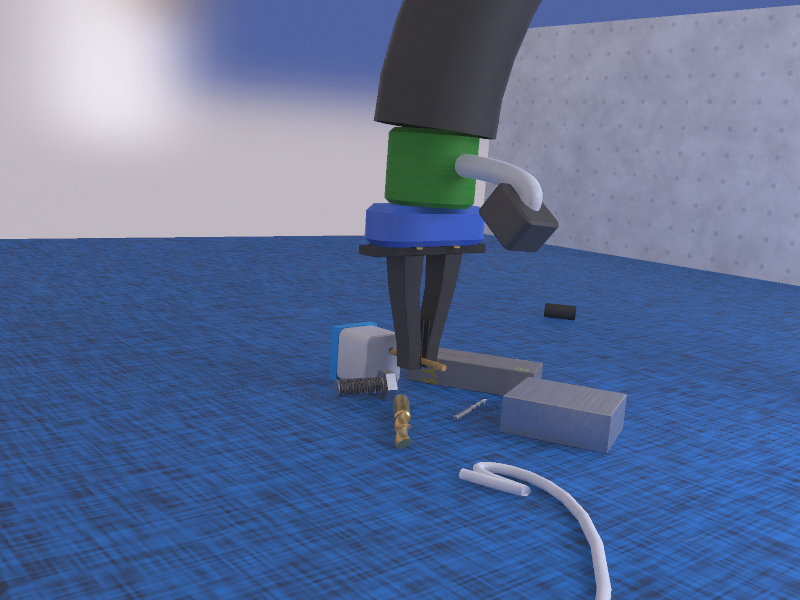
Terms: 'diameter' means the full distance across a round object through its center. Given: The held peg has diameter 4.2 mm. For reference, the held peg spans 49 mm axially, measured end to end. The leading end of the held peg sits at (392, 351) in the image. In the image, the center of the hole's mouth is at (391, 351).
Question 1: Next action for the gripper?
It's lined up and straight, so slide it straight in.
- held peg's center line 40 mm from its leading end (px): (434, 364)
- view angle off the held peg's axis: 45.3°
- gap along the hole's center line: 1 mm
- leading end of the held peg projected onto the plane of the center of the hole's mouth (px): (391, 351)
